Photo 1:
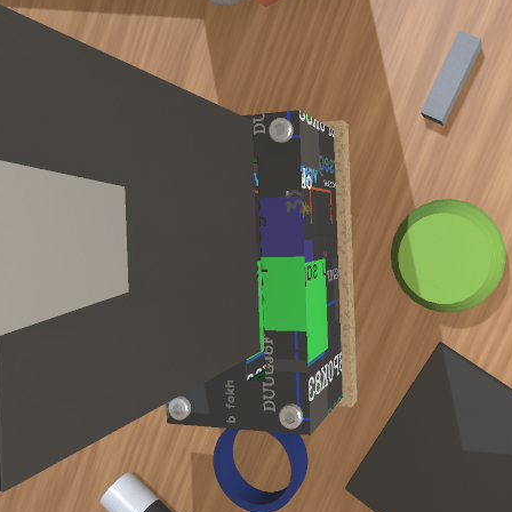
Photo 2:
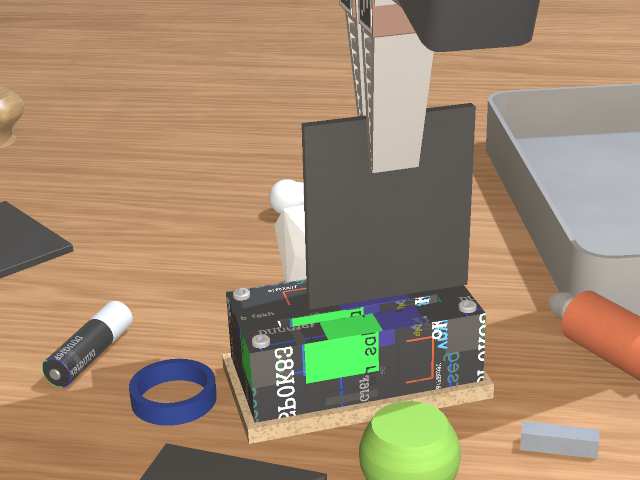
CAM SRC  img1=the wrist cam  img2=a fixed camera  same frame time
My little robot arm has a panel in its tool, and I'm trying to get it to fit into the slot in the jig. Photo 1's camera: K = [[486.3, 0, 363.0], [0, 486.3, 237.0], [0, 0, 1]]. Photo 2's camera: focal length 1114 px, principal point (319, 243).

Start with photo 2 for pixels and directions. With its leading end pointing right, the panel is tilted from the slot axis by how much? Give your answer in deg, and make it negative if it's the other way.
-1
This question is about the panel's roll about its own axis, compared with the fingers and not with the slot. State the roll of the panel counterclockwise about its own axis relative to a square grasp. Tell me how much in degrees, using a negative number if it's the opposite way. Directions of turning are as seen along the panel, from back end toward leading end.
1
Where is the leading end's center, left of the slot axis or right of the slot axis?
right
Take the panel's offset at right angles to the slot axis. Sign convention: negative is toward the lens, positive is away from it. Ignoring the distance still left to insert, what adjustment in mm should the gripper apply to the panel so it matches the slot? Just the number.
0.7
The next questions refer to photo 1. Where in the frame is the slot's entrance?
(251, 270)
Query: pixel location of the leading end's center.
(250, 236)
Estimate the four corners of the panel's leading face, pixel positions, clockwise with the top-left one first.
(239, 121), (252, 120), (260, 351), (247, 351)
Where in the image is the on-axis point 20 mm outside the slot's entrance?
(214, 277)
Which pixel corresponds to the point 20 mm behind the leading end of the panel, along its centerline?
(210, 237)
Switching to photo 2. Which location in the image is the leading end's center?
(388, 294)
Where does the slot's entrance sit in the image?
(360, 310)
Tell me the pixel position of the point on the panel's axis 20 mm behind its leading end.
(388, 249)
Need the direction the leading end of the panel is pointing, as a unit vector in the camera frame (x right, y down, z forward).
[0.02, 0.88, 0.47]
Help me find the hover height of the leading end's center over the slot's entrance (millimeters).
7.6
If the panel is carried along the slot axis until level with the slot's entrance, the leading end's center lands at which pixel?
(388, 311)
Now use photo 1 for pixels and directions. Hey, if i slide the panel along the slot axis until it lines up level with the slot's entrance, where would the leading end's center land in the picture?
(262, 235)
